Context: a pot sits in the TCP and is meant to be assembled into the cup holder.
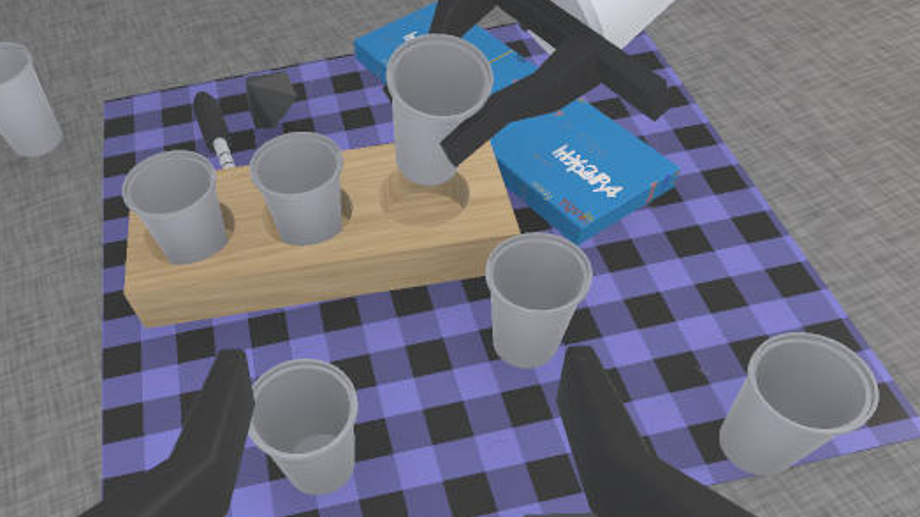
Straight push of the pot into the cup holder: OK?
No. Tilt the pot's back end 6° left and 11° farther from the camera, pivoting on its tip. Then guide it straight in.
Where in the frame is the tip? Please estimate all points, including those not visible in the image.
(427, 158)
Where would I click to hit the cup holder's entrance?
(423, 193)
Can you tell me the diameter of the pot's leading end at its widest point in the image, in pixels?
64
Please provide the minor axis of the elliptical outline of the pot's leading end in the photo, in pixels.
52
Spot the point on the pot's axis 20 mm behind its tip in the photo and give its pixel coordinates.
(433, 122)
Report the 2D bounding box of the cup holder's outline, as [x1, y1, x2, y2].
[378, 162, 469, 227]
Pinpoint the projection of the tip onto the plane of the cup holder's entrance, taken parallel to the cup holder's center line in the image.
(428, 193)
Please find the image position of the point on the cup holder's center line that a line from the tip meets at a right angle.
(422, 159)
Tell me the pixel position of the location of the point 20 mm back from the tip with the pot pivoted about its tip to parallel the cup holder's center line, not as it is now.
(426, 114)
